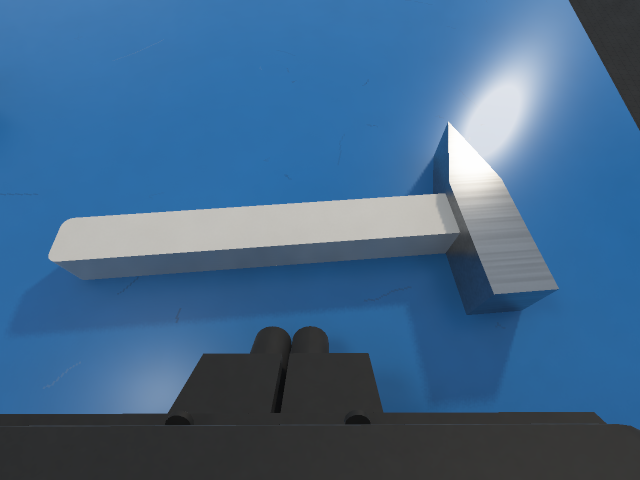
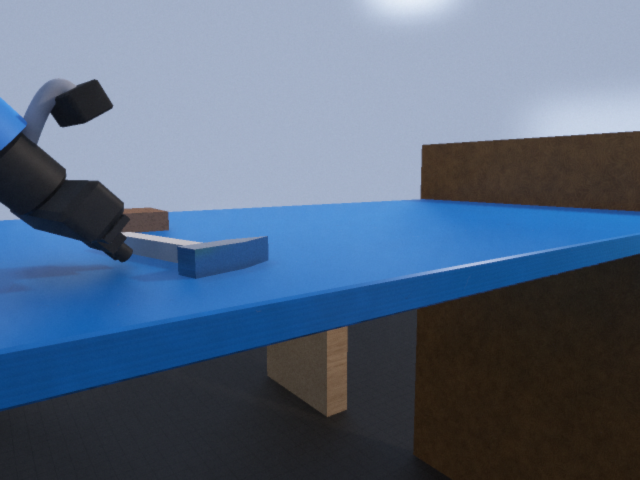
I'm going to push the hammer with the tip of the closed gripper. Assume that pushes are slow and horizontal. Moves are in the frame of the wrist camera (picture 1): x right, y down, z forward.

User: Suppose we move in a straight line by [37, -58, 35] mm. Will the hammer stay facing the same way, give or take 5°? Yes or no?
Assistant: No
